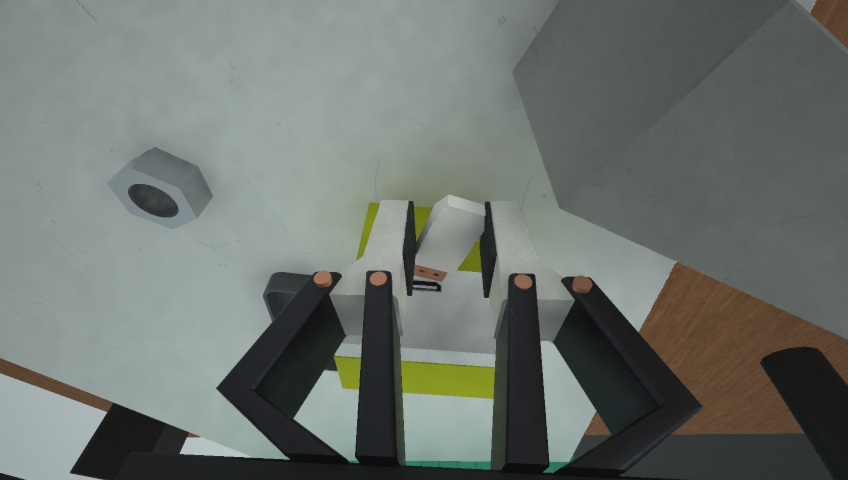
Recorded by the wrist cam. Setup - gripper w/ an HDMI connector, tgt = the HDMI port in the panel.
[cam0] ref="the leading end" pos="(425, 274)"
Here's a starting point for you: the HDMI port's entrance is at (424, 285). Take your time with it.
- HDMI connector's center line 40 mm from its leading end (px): (464, 208)
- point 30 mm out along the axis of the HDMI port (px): (431, 241)
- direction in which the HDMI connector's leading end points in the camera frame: [-0.32, 0.62, 0.72]
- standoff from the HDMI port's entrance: 14.5 mm
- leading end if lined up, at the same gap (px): (427, 266)
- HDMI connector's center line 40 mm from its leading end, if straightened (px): (435, 201)
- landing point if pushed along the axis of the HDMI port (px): (423, 293)
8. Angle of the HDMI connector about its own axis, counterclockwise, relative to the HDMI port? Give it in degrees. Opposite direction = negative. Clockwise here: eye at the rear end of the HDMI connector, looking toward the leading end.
-0.4
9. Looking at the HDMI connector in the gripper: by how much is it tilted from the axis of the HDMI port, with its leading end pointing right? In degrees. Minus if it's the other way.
-14.3
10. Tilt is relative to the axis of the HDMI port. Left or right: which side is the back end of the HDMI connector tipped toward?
Right
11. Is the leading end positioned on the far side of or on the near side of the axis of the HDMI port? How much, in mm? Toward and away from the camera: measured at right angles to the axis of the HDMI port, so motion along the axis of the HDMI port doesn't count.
near side, 4.3 mm
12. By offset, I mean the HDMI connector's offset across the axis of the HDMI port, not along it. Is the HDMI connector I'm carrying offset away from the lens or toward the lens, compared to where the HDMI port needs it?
It's offset toward the lens.
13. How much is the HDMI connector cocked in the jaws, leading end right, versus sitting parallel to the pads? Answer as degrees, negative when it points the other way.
-20.5
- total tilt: 14.3°
